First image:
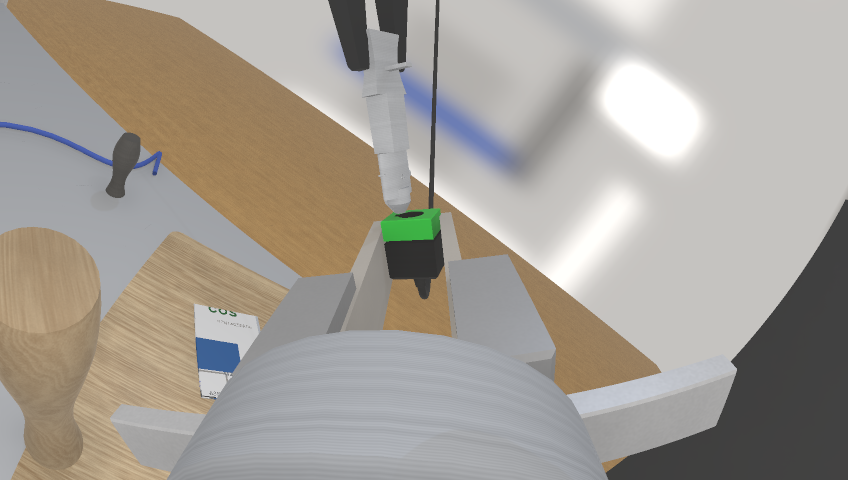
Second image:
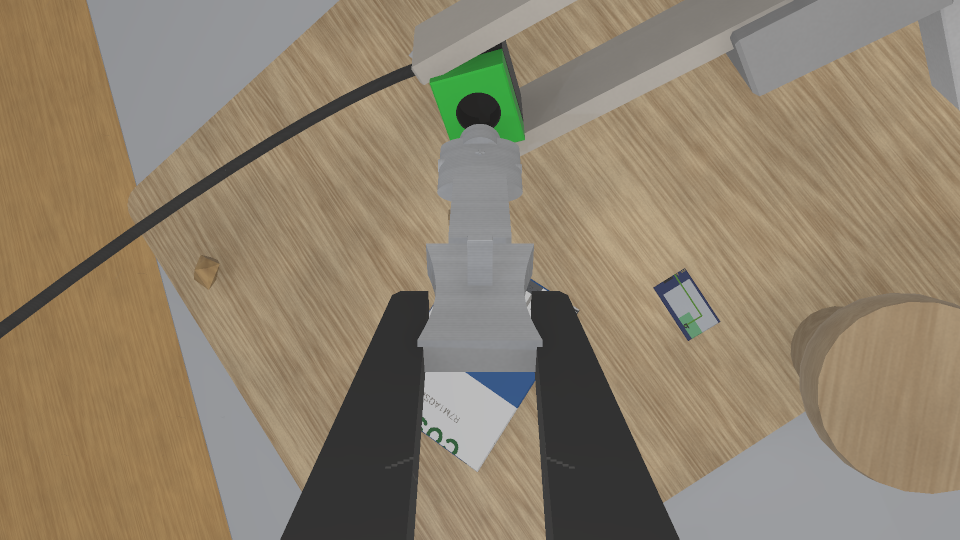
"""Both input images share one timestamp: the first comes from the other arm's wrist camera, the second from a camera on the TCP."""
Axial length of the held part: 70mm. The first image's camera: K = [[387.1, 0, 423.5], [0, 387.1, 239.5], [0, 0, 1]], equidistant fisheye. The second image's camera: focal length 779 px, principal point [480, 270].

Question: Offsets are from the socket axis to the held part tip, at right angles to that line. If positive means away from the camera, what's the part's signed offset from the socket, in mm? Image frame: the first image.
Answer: +2.3 mm
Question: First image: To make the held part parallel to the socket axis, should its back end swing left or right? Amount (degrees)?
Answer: 0°
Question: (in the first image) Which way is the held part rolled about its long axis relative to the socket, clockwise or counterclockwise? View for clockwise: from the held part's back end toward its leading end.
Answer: Clockwise
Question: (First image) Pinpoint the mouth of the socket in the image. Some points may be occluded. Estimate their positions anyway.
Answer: [411, 214]
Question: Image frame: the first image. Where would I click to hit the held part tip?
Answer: [400, 212]
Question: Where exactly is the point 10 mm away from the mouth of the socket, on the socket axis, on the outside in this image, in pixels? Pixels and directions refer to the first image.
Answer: [407, 189]
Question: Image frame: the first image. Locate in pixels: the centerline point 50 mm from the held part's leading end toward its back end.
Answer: [383, 84]
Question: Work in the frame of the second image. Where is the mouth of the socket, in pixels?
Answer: [478, 113]
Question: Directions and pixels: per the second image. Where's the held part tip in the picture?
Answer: [479, 133]
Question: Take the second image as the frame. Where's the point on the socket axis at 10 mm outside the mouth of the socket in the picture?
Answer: [478, 135]
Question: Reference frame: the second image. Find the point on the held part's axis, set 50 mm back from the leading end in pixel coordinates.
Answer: [479, 274]
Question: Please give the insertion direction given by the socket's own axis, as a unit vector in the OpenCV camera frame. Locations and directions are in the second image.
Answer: [0.00, -0.63, 0.77]
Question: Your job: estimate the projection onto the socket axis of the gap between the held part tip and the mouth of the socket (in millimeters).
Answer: 0.8 mm
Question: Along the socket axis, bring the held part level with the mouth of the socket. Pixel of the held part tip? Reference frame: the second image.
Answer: [479, 131]
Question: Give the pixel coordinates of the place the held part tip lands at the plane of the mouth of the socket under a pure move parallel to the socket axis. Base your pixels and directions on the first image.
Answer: [400, 214]
